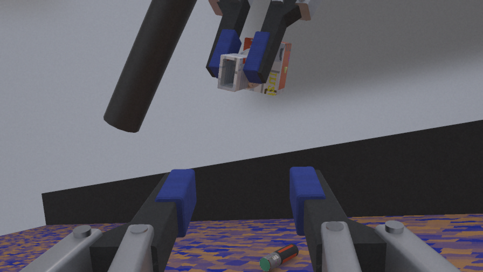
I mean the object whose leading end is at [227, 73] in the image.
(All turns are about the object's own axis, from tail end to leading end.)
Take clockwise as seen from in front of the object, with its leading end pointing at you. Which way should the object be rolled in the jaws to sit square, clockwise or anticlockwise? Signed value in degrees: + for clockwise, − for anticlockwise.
-5
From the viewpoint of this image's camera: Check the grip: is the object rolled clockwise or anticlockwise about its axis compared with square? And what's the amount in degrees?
5° clockwise
